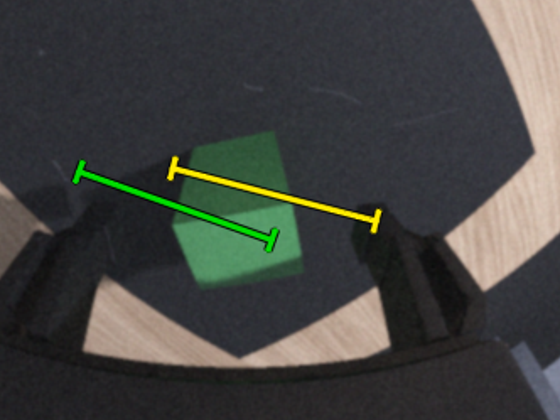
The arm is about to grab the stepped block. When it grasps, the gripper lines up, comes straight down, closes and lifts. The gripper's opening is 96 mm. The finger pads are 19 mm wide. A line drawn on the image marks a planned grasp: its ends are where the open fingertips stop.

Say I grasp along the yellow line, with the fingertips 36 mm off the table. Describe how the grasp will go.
It's held firmly, and lifts cleanly.
